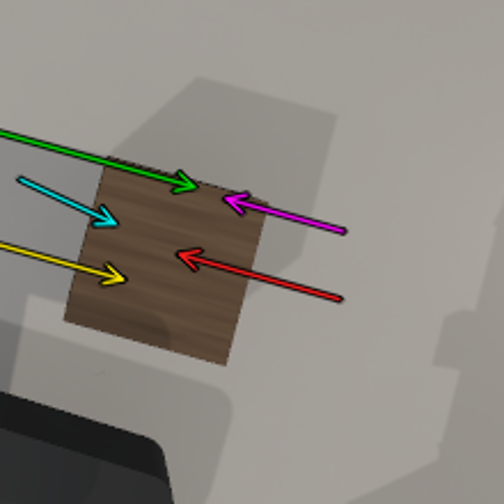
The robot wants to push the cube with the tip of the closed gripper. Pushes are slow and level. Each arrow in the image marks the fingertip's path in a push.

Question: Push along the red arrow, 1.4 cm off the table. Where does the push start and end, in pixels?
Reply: From (340, 299) to (180, 254)

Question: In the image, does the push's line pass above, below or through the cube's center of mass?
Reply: Through it

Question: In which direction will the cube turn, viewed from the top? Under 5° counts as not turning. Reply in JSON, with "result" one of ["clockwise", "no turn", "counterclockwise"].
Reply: {"result": "no turn"}
